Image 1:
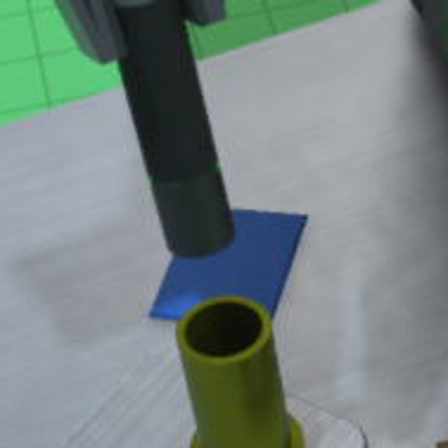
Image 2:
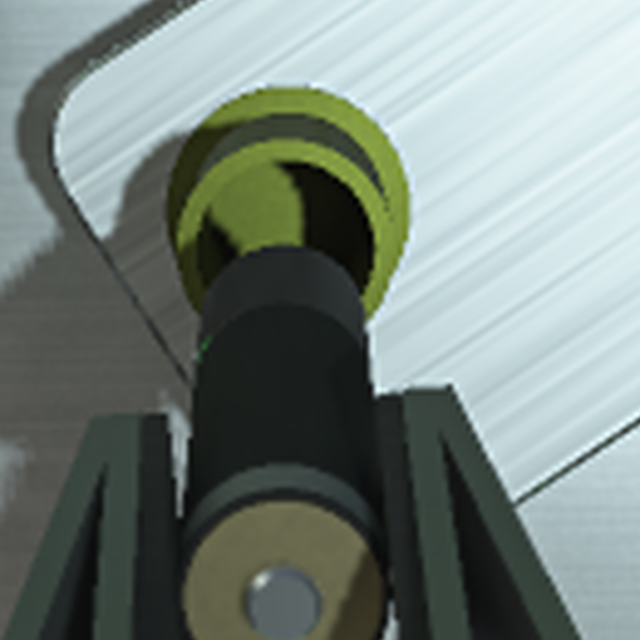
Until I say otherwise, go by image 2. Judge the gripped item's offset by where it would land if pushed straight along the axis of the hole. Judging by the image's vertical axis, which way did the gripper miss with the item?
Down
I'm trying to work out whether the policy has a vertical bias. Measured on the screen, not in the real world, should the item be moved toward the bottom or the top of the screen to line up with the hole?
Top
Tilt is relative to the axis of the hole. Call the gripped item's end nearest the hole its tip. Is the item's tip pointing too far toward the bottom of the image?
No
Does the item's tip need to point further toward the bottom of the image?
Yes
